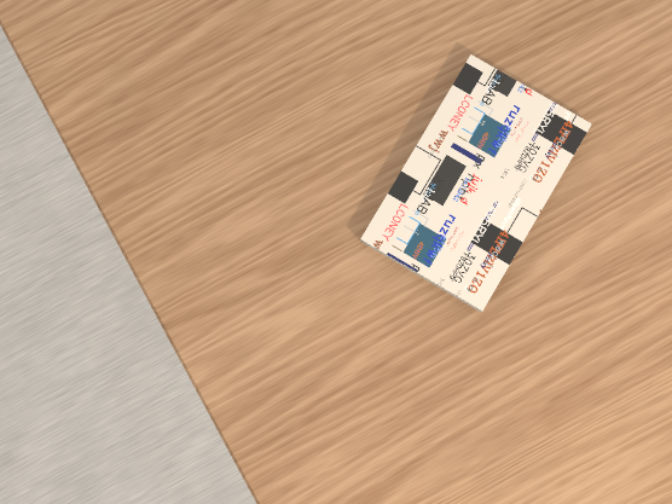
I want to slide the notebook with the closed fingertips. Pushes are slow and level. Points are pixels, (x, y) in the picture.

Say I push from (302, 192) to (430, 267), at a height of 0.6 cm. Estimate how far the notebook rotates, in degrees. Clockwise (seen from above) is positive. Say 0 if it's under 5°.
-28
